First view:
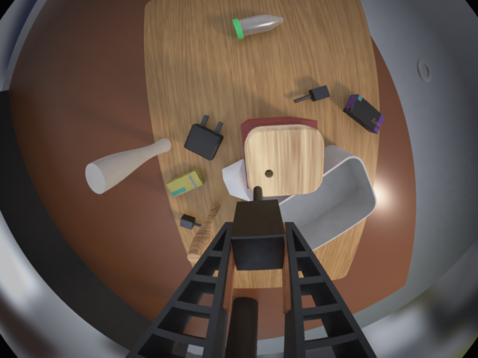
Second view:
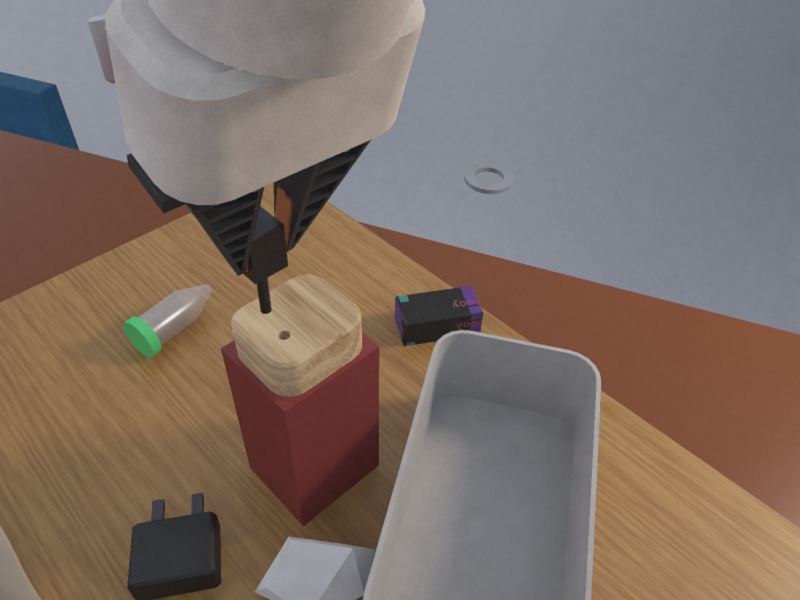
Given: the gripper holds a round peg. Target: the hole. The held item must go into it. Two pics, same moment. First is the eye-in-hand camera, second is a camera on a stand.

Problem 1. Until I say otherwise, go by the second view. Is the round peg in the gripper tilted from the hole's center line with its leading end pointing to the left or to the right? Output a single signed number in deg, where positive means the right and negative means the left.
-1.0
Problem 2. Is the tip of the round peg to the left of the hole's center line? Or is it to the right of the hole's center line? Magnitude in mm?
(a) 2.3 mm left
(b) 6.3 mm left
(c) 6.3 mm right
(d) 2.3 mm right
b
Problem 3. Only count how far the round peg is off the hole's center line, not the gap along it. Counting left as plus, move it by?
-6.3 mm
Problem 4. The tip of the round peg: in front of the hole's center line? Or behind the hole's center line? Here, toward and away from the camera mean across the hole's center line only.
in front
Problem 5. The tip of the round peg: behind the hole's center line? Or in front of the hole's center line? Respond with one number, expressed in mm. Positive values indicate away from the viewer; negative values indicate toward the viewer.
-4.7
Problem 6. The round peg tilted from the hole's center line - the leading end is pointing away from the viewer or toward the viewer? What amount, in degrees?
away, 0.6 degrees
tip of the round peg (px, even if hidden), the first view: (257, 189)
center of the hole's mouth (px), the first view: (269, 173)
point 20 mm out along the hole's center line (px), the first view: (271, 185)
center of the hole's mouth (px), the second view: (284, 335)
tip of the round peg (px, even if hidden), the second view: (266, 310)
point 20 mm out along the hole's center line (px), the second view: (279, 305)
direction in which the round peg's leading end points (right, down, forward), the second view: [-0.04, 0.70, 0.71]
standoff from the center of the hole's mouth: 22.4 mm
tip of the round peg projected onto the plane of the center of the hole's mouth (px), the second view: (271, 344)
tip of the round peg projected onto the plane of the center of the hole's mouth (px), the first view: (257, 175)
